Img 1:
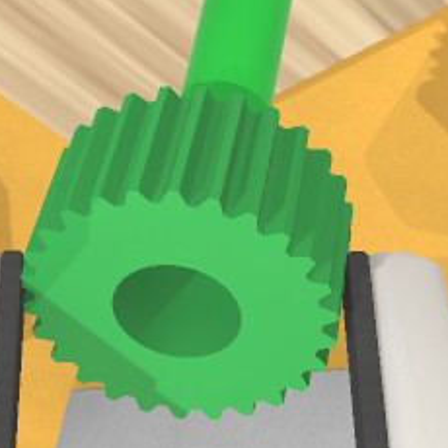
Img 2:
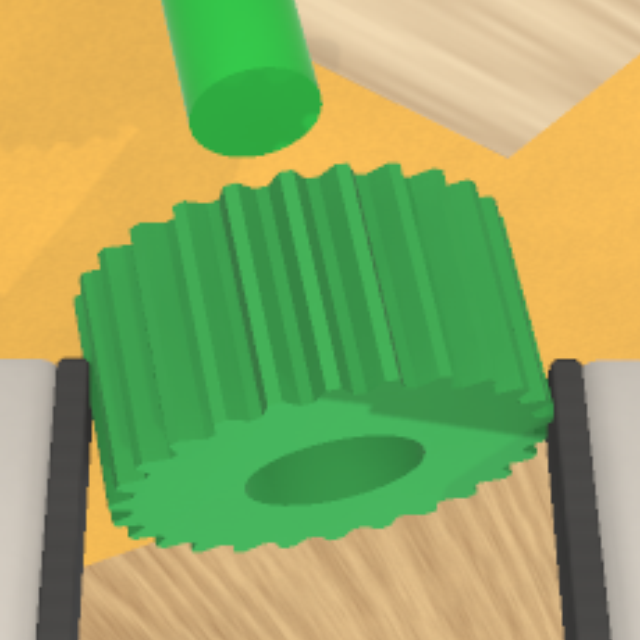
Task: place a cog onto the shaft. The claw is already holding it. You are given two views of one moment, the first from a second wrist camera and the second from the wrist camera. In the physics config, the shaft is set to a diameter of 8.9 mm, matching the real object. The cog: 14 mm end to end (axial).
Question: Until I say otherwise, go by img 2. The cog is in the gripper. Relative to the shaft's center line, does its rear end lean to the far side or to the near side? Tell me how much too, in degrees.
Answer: 12° to the far side
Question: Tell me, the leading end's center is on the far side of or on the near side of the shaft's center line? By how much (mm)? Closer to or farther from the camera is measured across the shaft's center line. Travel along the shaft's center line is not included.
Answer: 1 mm to the far side
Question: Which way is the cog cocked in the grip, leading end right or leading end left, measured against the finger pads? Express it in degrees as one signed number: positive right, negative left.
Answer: -11
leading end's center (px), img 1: (203, 205)
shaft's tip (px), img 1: (224, 111)
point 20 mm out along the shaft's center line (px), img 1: (187, 283)
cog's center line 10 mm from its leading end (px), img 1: (184, 282)
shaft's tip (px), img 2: (255, 113)
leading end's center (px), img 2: (291, 269)
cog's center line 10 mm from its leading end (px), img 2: (323, 416)
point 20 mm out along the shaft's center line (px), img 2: (318, 361)
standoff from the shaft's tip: 12 mm
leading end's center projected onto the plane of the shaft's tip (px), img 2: (255, 124)
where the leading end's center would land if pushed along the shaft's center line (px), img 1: (225, 104)
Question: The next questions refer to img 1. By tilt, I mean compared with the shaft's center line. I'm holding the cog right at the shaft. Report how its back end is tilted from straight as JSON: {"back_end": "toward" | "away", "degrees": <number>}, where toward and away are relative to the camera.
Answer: {"back_end": "toward", "degrees": 12}
